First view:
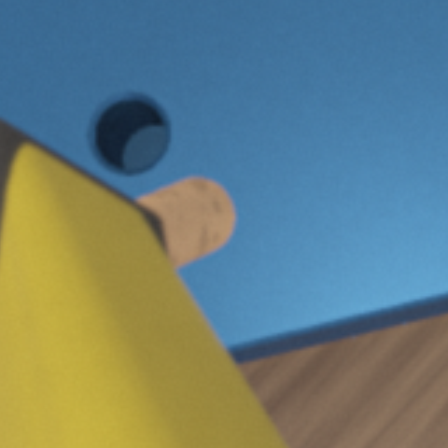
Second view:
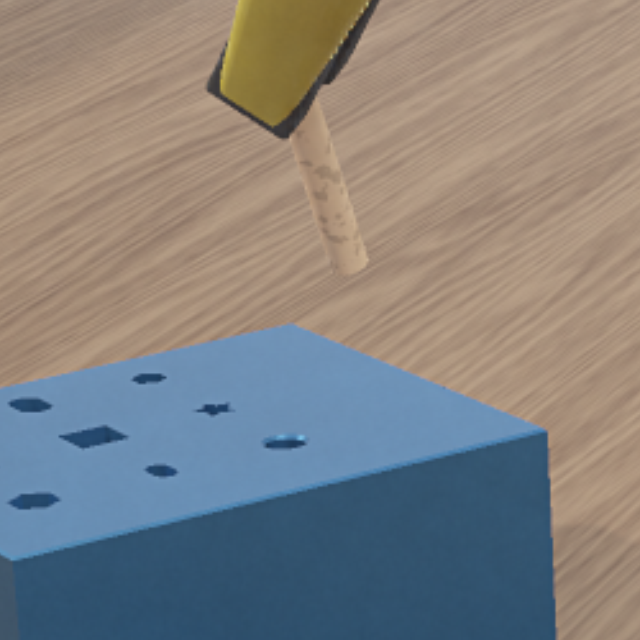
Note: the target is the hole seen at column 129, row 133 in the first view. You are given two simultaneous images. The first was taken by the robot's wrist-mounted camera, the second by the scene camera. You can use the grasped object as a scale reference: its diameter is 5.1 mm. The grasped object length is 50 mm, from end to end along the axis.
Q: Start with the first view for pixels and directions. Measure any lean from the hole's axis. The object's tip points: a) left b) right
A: b
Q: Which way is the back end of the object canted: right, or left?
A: It's canted left.
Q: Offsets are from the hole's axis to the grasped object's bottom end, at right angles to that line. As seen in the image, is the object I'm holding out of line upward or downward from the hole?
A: downward
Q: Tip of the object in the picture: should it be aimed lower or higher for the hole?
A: lower
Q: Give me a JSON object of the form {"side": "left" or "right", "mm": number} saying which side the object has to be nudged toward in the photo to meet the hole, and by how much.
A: {"side": "left", "mm": 8}
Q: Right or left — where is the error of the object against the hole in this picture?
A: Right
